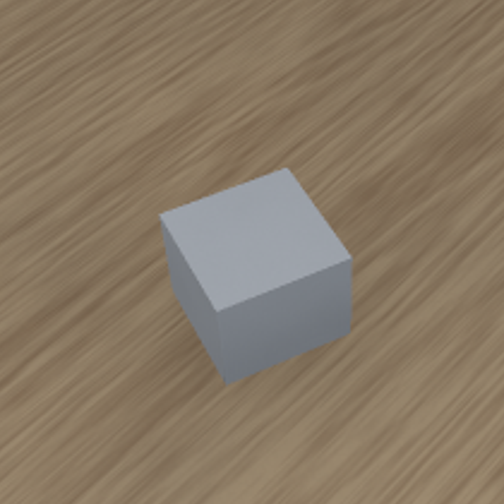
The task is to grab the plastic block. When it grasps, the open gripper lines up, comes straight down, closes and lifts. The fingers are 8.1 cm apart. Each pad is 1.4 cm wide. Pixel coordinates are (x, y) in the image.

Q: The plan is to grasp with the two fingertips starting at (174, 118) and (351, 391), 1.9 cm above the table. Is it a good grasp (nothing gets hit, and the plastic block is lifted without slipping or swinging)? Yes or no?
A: Yes
